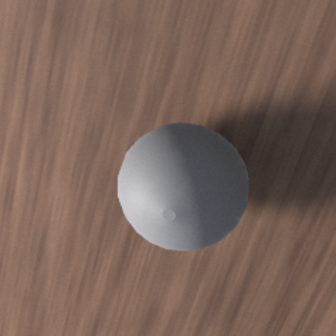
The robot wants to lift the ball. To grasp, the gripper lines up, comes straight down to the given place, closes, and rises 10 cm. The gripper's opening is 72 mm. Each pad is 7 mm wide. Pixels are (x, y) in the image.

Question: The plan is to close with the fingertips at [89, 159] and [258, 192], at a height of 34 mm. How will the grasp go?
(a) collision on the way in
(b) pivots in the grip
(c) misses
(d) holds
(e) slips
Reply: d
